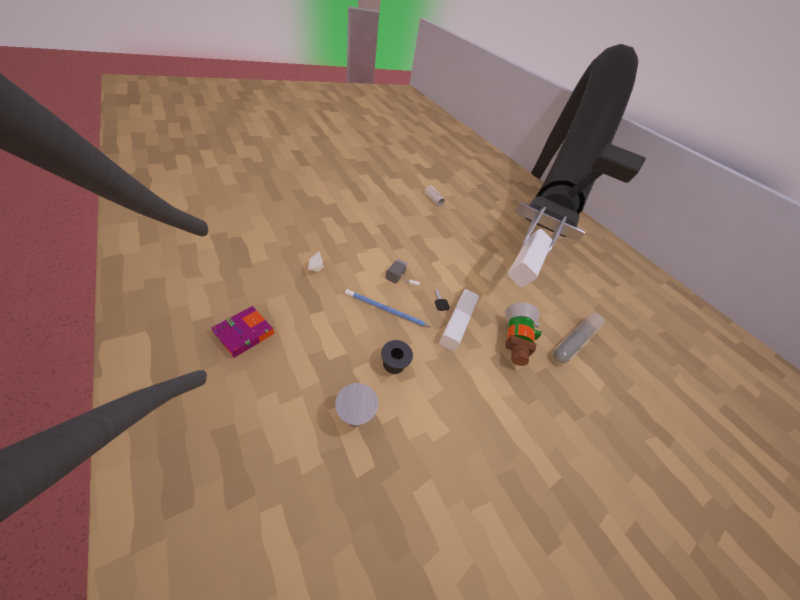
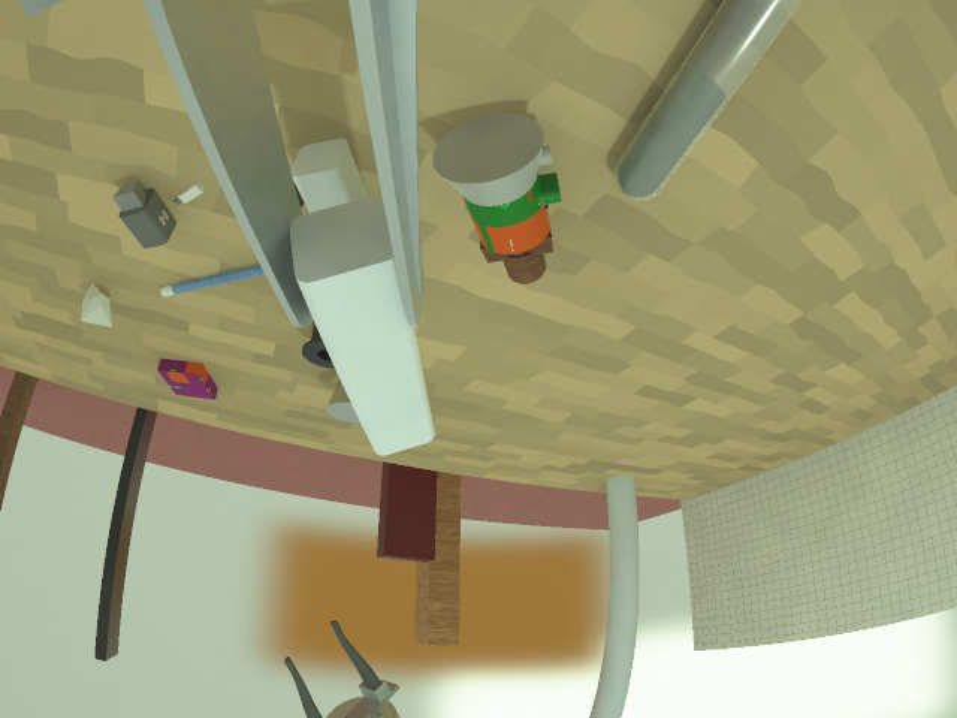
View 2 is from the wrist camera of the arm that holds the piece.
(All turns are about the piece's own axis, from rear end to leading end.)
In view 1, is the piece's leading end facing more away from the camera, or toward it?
toward
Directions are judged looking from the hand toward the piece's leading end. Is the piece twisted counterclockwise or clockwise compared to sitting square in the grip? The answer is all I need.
counterclockwise
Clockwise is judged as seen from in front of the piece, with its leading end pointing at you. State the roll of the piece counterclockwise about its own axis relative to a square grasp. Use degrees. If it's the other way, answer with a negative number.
-19.1
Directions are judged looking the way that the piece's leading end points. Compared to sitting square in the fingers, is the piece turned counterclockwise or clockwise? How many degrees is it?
19.1 degrees counterclockwise
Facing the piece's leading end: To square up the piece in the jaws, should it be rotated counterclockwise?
yes
